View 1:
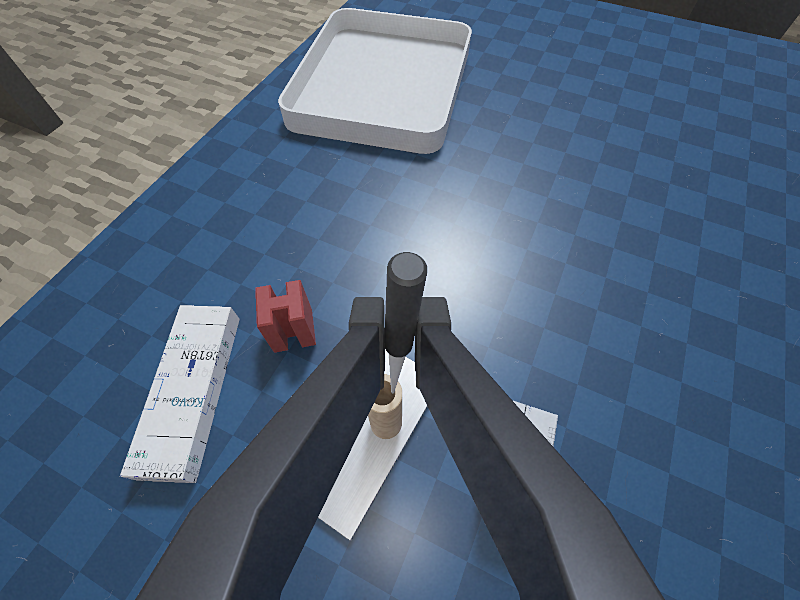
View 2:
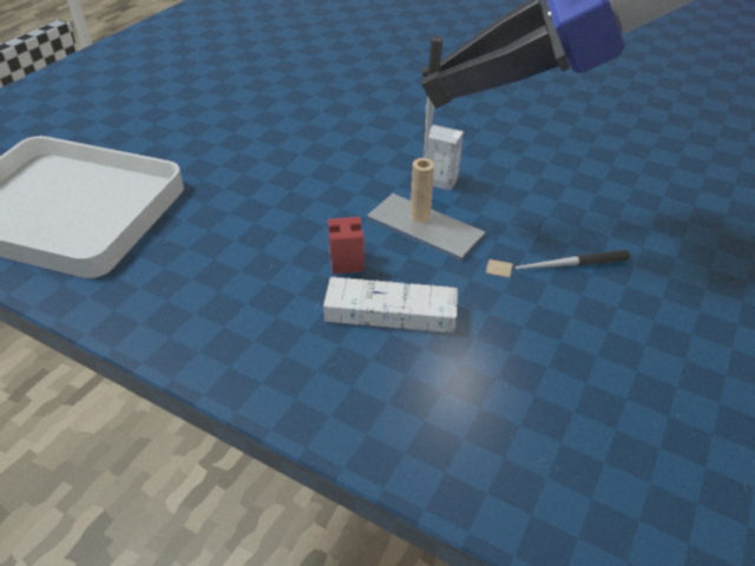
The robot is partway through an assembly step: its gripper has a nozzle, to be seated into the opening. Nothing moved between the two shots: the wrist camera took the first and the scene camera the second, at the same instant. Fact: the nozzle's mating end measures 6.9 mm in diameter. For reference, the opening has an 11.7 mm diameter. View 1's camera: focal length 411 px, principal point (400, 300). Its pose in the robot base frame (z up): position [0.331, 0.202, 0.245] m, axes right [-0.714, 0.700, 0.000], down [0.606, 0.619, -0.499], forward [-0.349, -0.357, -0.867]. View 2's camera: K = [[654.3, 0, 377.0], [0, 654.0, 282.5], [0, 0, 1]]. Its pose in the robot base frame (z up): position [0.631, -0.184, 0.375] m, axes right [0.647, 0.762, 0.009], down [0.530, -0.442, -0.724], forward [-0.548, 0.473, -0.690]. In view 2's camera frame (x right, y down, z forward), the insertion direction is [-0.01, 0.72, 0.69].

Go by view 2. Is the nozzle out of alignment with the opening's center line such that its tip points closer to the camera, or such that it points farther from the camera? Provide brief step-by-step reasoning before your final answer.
If it were straight, the nozzle would be seen about 57° from end-on
It's seen about 60° from end-on
Its upper end leans 60 - 57 = 3° farther from the camera, so its tip points closer to the camera
Answer: closer

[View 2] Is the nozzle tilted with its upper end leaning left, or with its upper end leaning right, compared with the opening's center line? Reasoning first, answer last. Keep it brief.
Tip at (425, 156)
50 mm back along its center line: (430, 101)
If it were straight, that would be at (429, 102)
The difference has a component of 1.7 px right
At about 1.25 px/mm, that's 1.7 / 1.25 = 1.4 mm
Its upper end leans asin(1.4 / 50) = 2° that way, so its tip points left
Answer: right

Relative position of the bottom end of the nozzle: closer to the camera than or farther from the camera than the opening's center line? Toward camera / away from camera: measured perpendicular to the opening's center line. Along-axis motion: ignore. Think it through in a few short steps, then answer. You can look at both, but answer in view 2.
View 2: tip at (425, 156), opening at (423, 164)
View 1: tip at (392, 391), opening at (382, 392)
Let g be the gap along the axis, d the offset away from view 2's camera, and s the offset to the right in view 2
s ≈ 1.1 mm
In view 2 it looks 6.6 mm out along the axis: 0.84 g + 0.55 d = 6.6
In view 1 it looks 4.5 mm across the axis (right is positive): 0.99 d - 0.16 s = 4.5
Solving: g = 4.8 mm, d = 4.7 mm
Answer: farther
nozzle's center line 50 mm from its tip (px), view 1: (397, 350)
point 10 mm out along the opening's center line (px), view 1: (381, 385)
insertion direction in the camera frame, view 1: [0.00, 0.50, 0.87]
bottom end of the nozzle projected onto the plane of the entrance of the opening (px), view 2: (425, 161)
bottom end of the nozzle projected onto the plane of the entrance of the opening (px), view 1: (392, 395)
